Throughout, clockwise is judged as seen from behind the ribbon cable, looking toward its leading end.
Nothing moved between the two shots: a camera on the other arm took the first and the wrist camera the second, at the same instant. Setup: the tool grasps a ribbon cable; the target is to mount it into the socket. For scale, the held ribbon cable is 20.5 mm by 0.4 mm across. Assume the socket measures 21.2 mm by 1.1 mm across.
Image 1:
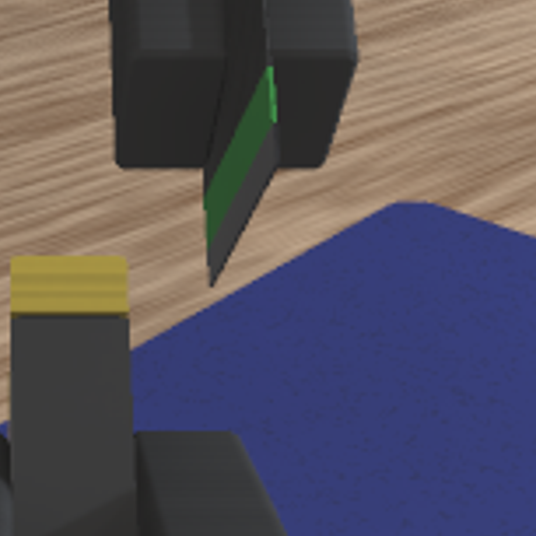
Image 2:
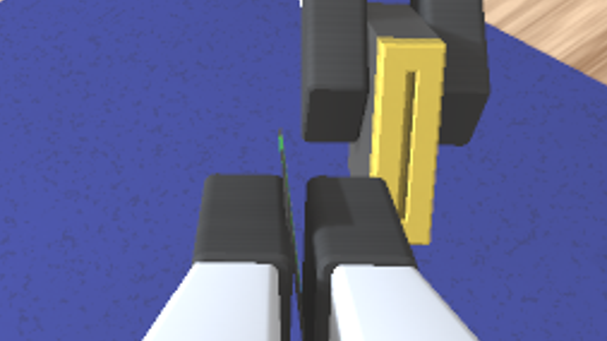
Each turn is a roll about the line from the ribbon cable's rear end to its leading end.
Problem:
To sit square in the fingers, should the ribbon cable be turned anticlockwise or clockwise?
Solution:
Clockwise
